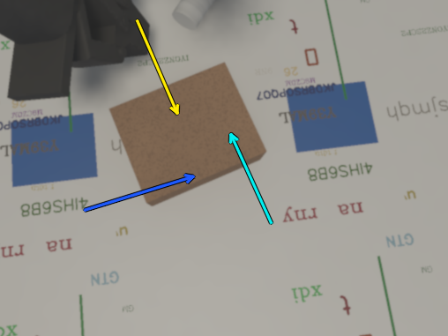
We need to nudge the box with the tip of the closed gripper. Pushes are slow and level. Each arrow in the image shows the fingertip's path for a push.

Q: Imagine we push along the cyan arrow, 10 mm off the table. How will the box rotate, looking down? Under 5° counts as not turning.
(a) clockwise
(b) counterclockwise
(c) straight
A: b
